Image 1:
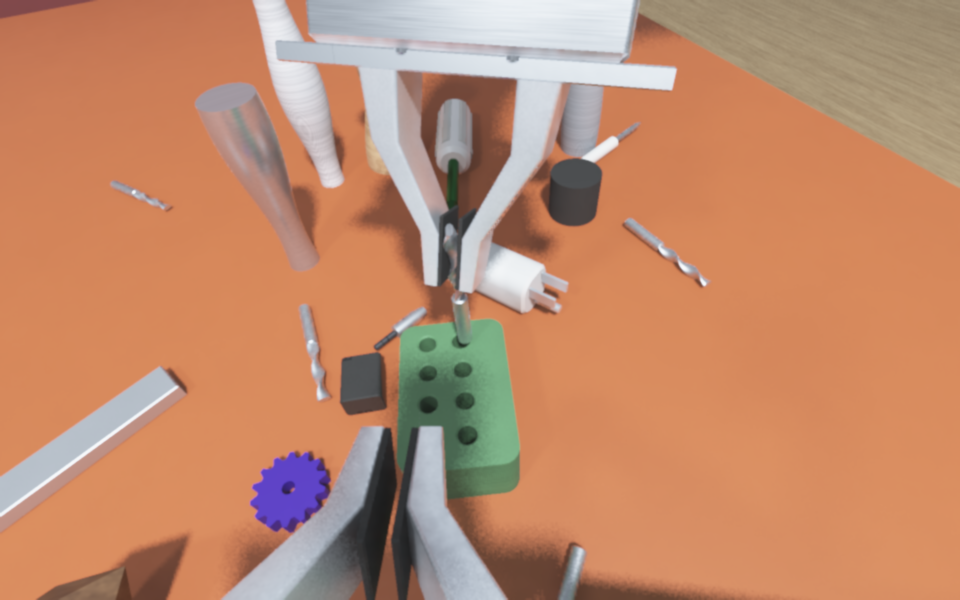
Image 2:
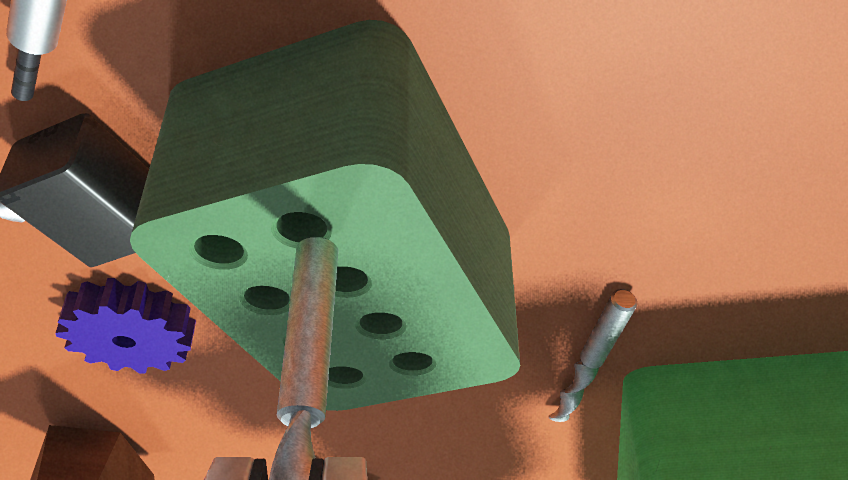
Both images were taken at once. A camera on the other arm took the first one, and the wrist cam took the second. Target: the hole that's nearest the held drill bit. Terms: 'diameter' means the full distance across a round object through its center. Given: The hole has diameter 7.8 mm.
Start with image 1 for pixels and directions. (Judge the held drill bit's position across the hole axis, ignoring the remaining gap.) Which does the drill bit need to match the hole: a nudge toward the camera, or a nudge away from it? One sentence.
It needs a nudge away from the camera.
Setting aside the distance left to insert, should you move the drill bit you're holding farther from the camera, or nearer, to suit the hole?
Farther
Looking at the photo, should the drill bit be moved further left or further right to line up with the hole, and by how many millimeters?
Further left, 2.2 mm
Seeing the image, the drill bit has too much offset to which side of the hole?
The right
